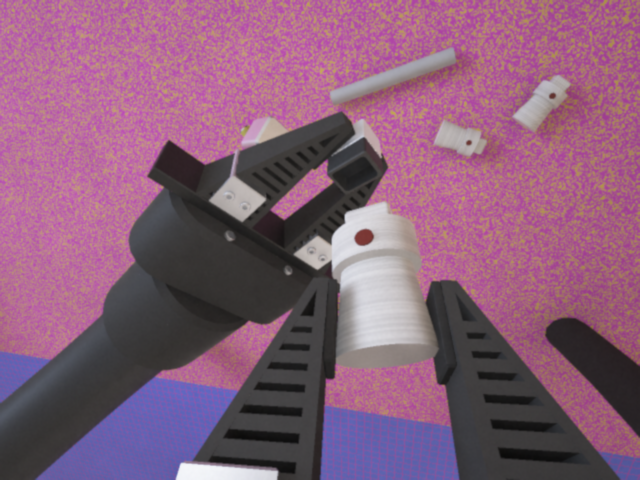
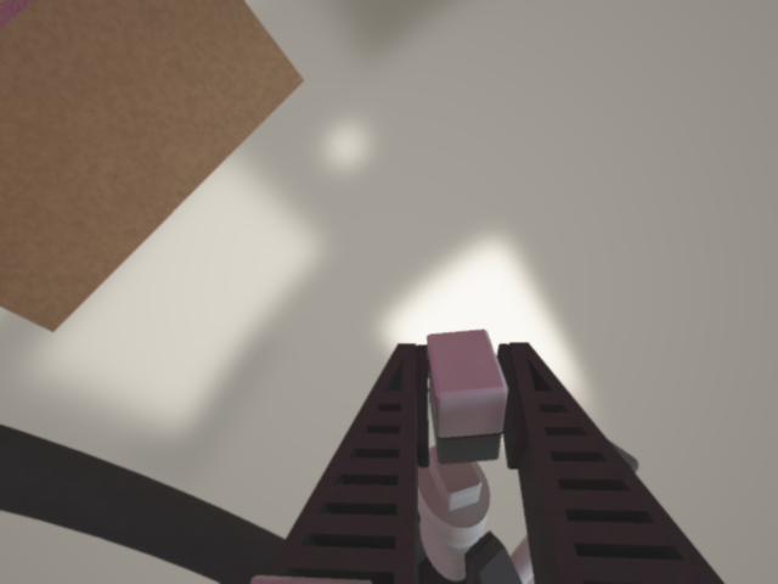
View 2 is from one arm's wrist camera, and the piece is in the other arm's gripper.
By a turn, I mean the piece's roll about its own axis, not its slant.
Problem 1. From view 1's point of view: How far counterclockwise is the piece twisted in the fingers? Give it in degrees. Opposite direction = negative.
+19

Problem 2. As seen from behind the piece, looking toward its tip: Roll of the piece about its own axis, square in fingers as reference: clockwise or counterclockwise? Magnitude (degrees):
19° counterclockwise
